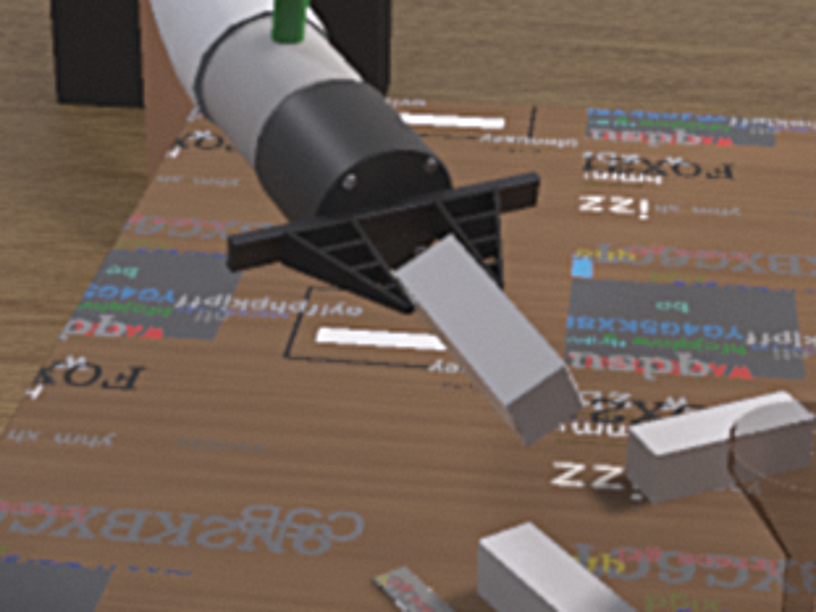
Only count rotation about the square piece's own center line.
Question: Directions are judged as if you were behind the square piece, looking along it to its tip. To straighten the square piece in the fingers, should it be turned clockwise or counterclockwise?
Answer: counterclockwise

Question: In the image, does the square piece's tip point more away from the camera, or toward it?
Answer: toward

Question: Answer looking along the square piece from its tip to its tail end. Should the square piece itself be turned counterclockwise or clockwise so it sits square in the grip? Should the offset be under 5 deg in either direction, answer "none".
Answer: clockwise
